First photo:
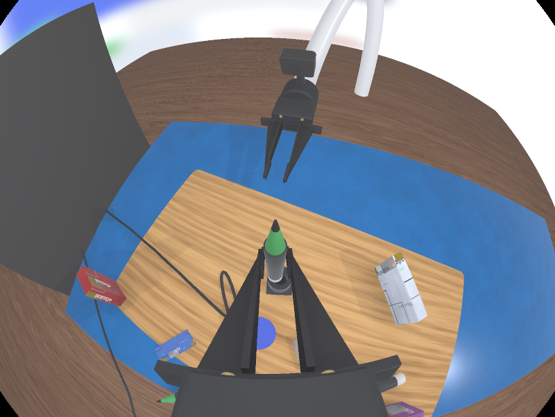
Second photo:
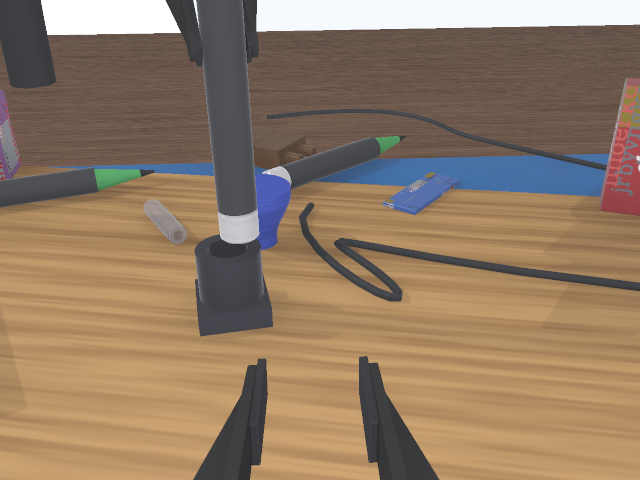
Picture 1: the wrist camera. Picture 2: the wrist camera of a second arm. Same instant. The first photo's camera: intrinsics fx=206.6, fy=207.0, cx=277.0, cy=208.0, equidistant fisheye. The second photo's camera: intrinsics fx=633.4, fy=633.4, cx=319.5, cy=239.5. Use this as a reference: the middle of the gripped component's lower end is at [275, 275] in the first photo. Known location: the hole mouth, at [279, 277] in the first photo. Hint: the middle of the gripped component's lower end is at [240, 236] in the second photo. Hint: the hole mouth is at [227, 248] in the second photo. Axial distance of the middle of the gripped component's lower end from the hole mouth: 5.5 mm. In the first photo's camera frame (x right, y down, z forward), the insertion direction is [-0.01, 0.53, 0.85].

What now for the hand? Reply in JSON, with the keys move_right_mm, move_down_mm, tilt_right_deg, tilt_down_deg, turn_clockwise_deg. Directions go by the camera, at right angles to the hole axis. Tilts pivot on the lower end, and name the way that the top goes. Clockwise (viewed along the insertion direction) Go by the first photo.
{"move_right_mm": 5.5, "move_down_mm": 1.3, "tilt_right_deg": 0, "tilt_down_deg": -1, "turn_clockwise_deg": 0}
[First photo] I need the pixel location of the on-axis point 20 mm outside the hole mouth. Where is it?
[280, 273]
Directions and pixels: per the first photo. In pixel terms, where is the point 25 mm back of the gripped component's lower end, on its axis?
[275, 270]
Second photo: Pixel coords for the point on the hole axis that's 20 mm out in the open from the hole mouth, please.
[224, 206]
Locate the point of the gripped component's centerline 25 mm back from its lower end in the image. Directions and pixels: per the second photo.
[235, 182]
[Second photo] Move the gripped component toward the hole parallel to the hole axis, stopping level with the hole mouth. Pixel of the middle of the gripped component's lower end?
[240, 247]
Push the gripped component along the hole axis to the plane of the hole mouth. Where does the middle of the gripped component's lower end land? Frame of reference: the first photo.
[275, 276]
